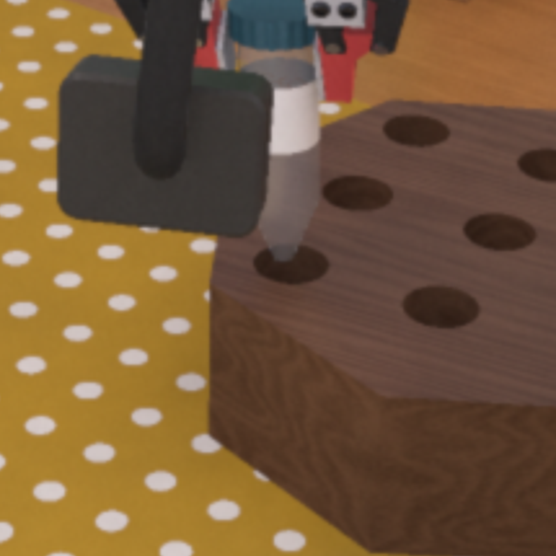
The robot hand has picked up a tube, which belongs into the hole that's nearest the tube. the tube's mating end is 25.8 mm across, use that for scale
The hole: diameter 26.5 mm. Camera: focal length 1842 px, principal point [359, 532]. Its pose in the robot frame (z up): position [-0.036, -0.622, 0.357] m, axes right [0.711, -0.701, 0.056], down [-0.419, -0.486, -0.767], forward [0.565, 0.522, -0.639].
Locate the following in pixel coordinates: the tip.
[283, 256]

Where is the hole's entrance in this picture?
[291, 263]

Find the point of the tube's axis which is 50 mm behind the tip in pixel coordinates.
[280, 122]

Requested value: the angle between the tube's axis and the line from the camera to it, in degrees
61 deg

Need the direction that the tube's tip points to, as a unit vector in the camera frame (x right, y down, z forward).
[0.00, 0.80, 0.61]

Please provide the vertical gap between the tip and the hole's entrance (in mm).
1.7 mm

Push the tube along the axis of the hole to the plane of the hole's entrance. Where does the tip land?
[283, 260]

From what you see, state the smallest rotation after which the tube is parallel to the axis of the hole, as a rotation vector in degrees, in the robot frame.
[4, 0, 0]

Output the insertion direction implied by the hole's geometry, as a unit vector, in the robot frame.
[0.00, 0.00, -1.00]

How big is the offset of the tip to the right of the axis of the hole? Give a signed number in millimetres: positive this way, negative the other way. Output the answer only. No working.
-2.7

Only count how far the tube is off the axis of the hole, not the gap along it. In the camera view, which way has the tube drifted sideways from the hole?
To the left

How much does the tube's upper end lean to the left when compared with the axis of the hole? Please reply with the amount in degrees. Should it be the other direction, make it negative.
3

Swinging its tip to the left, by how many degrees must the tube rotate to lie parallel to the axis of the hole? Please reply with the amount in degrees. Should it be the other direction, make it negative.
3

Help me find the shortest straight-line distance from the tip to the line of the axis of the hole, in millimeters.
3.2 mm
